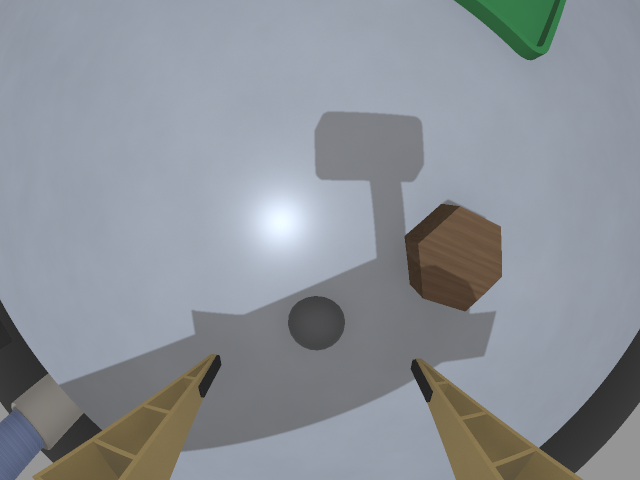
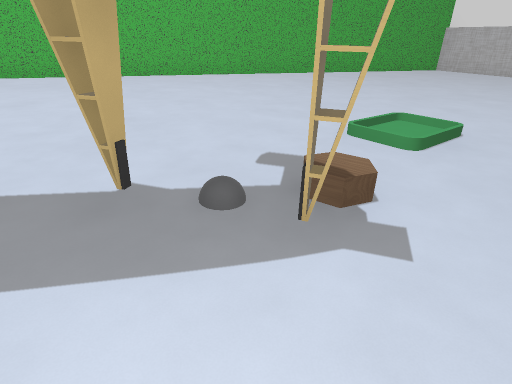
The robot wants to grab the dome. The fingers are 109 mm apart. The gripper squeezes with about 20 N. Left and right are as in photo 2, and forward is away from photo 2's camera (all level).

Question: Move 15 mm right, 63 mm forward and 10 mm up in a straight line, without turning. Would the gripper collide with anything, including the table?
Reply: Yes.
